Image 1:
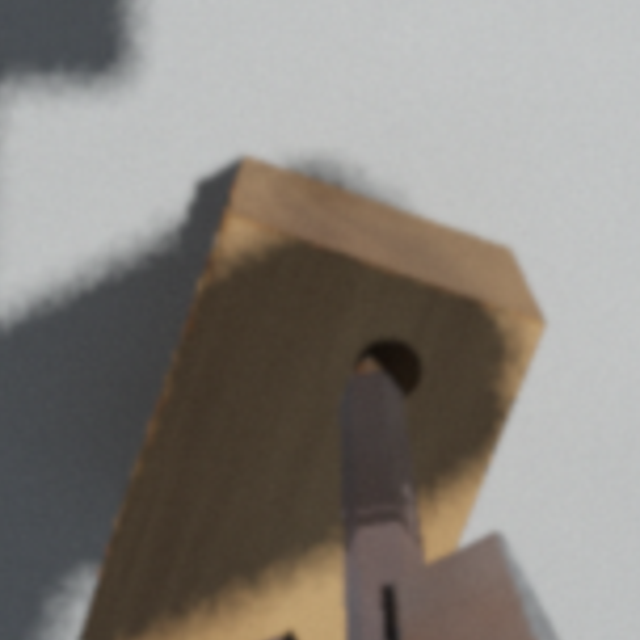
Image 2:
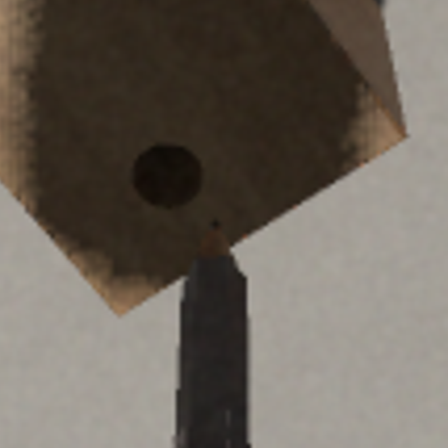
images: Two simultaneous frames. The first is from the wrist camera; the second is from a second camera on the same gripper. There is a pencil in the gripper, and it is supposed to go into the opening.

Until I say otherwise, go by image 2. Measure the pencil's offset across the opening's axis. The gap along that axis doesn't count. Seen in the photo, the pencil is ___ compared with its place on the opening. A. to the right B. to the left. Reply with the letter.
A
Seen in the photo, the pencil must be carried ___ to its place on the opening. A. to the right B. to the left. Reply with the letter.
B
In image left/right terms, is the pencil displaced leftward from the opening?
No
